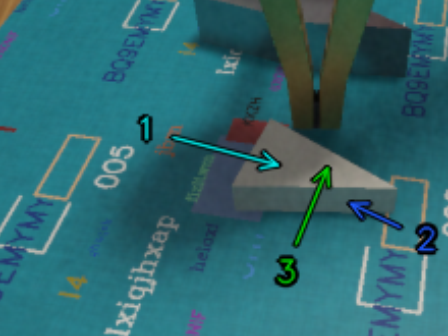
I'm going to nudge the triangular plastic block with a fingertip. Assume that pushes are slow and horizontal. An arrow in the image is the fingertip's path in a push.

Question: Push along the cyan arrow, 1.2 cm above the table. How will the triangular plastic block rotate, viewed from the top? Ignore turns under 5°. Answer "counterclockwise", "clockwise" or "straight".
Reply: straight
